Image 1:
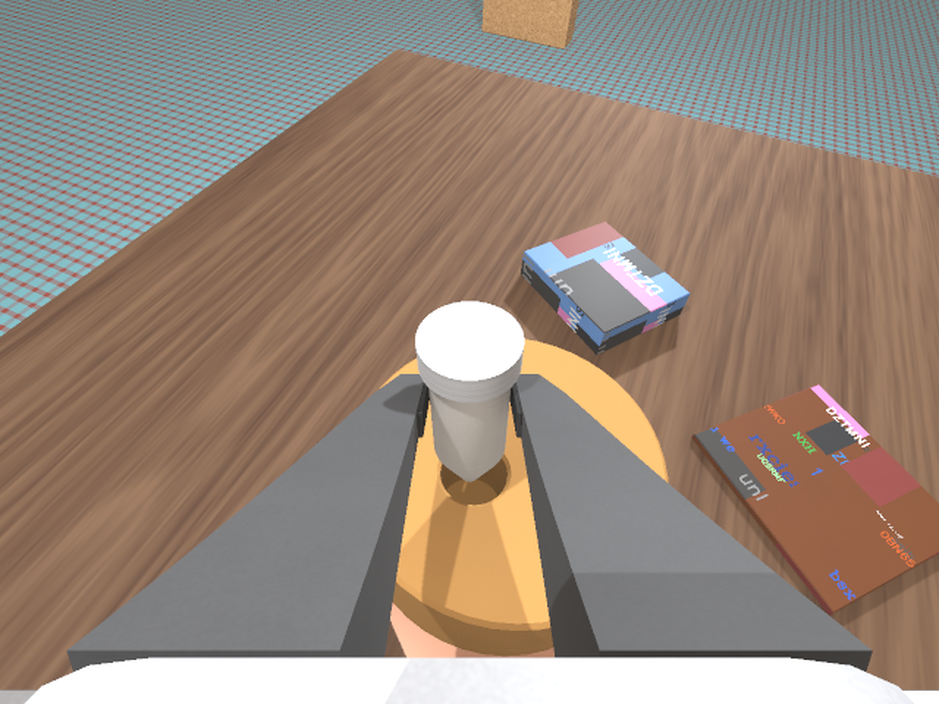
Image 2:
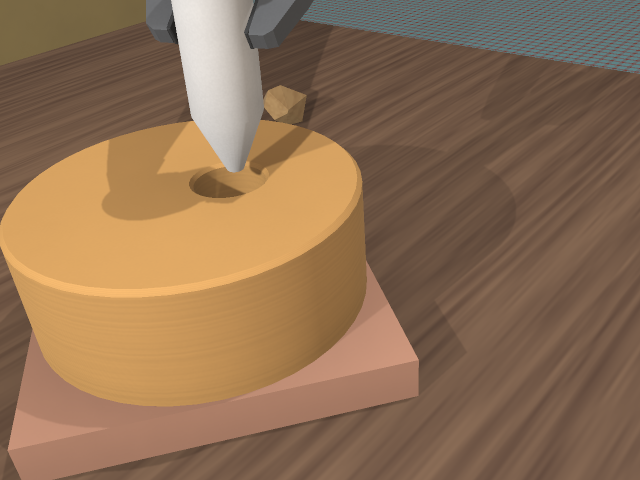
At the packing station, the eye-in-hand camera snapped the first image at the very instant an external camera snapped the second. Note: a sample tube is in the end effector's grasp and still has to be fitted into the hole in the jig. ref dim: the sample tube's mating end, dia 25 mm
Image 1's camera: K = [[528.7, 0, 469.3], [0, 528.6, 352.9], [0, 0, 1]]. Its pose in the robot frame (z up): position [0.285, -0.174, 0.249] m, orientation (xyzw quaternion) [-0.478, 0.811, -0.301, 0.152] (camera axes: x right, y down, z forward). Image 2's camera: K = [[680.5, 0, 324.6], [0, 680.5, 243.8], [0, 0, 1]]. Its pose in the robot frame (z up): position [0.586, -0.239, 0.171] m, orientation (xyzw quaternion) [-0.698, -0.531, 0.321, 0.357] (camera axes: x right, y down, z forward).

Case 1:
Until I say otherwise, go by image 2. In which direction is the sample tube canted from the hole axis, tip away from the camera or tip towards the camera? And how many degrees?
away, 3.3°

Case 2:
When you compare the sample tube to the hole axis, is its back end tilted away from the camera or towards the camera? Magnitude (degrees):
towards, 3.3°

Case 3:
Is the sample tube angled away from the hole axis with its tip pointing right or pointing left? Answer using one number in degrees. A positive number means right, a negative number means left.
-0.9

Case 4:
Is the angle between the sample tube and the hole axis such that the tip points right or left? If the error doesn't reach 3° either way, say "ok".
ok

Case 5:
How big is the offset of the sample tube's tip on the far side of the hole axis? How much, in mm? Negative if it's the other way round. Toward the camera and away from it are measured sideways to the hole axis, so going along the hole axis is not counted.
+1.7

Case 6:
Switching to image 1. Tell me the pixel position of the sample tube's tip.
(469, 474)

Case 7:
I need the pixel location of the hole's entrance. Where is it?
(474, 471)

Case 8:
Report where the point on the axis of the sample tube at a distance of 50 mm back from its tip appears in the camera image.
(469, 394)

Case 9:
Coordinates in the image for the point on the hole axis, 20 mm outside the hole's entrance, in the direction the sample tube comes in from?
(476, 445)

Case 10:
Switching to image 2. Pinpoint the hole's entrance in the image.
(229, 178)

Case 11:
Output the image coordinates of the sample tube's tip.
(235, 168)

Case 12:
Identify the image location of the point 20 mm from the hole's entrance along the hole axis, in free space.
(220, 126)

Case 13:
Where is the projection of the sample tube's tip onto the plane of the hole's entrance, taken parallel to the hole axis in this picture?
(236, 175)

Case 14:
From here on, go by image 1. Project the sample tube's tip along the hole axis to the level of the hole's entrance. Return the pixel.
(469, 477)
